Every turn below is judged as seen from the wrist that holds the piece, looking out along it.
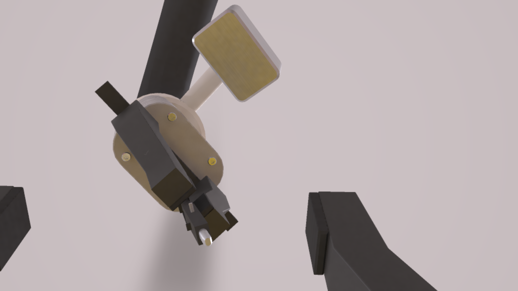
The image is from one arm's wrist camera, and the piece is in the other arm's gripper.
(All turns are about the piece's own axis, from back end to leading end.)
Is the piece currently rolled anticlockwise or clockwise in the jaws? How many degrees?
28° anticlockwise
